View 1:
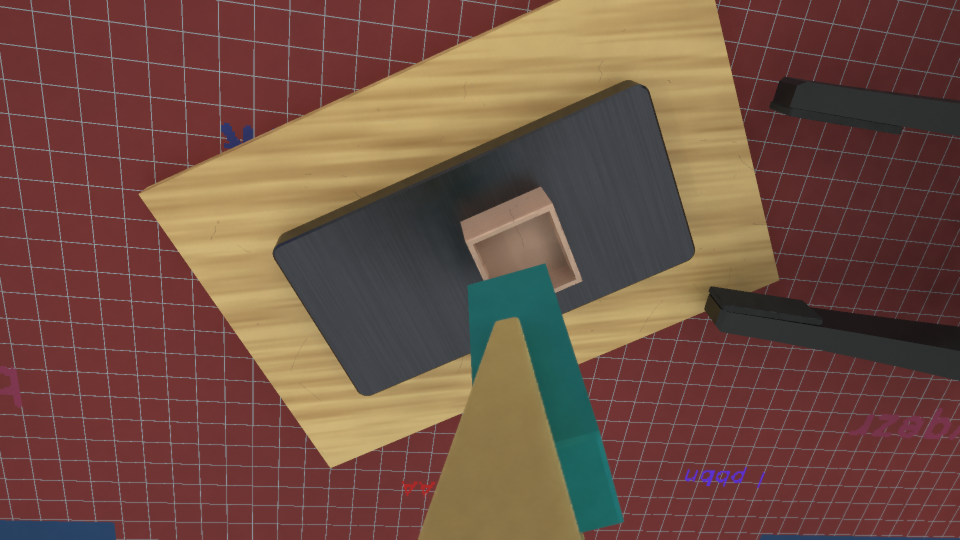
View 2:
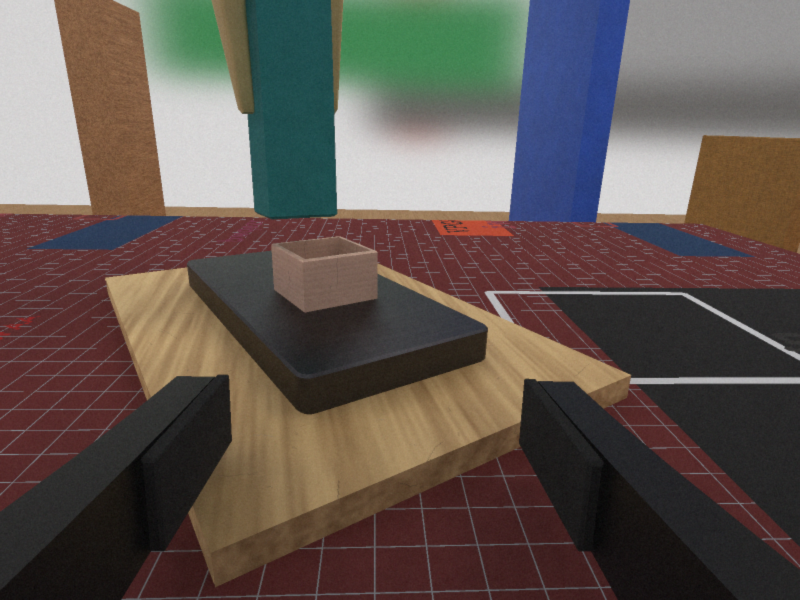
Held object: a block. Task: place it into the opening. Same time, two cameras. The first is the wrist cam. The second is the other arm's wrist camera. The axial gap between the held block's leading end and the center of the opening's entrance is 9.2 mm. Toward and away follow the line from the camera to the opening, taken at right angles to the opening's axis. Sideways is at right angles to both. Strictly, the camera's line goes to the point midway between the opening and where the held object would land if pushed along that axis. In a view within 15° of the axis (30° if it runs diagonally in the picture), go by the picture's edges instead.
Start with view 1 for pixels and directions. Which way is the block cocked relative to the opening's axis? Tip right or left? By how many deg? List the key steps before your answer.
Tip at (516, 306)
10 mm back along its center line: (520, 326)
If it were straight, that would be at (523, 326)
The difference has a component of 3.1 px left
At about 4.18 px/mm, that's 3.1 / 4.18 = 0.7 mm
Its rear end leans asin(0.7 / 10) = 4° that way, so its tip points right
=> Right, 4°

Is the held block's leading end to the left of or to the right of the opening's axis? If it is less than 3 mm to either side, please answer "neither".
Left

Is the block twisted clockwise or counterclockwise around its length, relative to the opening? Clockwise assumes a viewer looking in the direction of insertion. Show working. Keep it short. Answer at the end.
Across its tip, its midline runs from (481, 316) to (551, 297)
Matched to the opening, that would run from (483, 319) to (550, 293)
So it's rolled about 6° clockwise
=> Clockwise

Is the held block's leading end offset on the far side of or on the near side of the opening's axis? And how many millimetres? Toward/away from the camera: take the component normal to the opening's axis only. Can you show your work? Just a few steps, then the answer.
View 1: tip at (516, 306), opening at (525, 262)
View 2: tip at (294, 215), opening at (323, 247)
Let g be the gap along the axis, d the offset away from view 1's camera, and s the offset to the right in view 1
s ≈ -6.5 mm
In view 1 it looks 9.3 mm out along the axis: 0.44 g + 0.9 d + 0.04 s = 9.3
In view 2 it looks 9.7 mm out along the axis: 0.97 g - 0.09 d - 0.21 s = 9.7
Solving: g = 9.2 mm, d = 6.1 mm
=> Far side, 6.1 mm
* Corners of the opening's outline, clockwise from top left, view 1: (472, 244), (549, 210), (576, 279), (503, 310)
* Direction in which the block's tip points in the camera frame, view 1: [-0.04, -0.42, 0.91]
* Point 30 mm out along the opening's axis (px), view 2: (320, 144)
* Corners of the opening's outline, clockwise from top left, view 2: (277, 243), (338, 237), (371, 250), (305, 259)
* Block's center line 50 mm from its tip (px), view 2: (285, 33)
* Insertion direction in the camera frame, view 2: [-0.02, 0.94, 0.33]
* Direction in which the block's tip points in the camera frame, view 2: [0.00, 0.97, 0.26]
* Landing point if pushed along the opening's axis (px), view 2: (296, 244)
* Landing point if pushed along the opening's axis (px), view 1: (510, 290)

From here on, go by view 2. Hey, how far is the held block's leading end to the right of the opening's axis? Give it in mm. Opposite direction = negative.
-8.2

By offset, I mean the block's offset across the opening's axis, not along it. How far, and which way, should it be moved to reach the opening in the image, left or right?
8.2 mm right
